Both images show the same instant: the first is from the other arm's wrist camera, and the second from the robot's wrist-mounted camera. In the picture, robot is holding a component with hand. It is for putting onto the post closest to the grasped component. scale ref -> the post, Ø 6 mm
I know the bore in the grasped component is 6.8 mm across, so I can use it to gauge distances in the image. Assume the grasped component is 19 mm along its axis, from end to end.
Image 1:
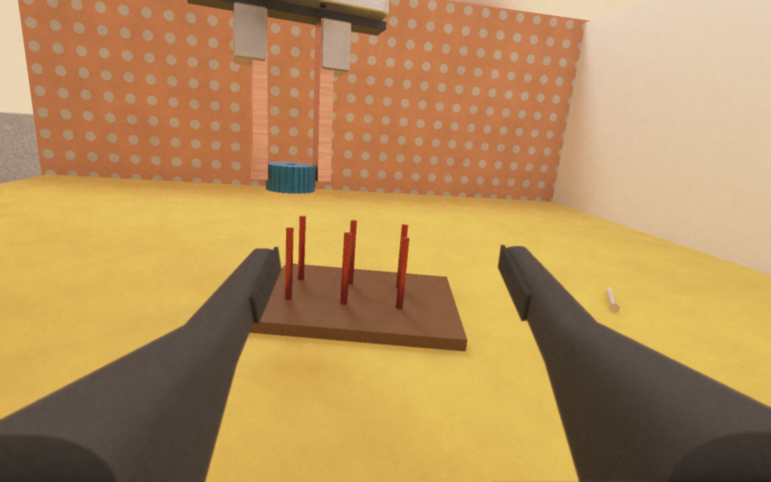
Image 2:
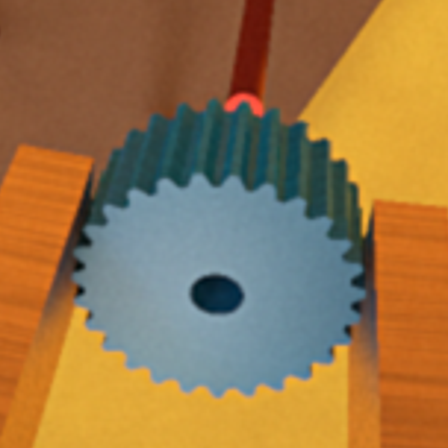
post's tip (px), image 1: [289, 228]
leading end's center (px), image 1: [290, 189]
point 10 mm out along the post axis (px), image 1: [290, 215]
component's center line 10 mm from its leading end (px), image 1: [290, 176]
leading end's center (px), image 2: [228, 211]
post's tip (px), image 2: [244, 110]
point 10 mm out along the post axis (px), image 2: [239, 140]
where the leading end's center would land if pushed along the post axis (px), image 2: [243, 111]
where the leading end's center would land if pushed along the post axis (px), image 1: [289, 228]

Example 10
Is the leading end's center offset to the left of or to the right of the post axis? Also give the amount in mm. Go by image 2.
0 mm

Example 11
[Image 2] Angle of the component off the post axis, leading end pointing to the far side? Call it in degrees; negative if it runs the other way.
0
